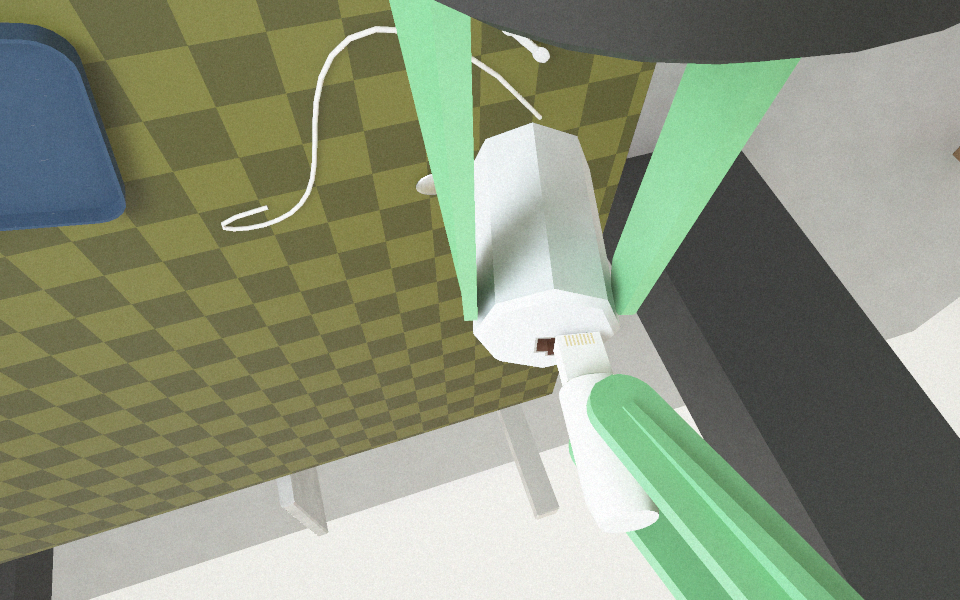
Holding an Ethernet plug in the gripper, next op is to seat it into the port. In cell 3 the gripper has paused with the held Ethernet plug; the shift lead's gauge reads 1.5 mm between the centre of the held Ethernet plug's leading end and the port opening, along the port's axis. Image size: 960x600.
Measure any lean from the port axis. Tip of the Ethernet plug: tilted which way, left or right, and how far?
6° to the left
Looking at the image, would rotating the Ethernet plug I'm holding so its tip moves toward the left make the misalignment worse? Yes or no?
Yes
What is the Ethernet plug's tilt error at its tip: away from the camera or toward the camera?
The tip is off by 7° away from the camera.
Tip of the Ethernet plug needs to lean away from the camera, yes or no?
No
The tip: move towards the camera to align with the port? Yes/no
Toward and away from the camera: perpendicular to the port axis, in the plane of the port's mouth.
no
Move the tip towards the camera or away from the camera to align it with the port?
away
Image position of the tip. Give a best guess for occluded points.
(575, 340)
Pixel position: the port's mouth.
(559, 344)
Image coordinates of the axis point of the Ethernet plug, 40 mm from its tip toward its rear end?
(617, 482)
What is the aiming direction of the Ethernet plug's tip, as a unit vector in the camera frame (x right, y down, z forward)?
[-0.12, -0.74, 0.66]
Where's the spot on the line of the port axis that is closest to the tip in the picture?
(559, 349)
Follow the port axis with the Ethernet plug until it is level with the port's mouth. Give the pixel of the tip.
(575, 335)
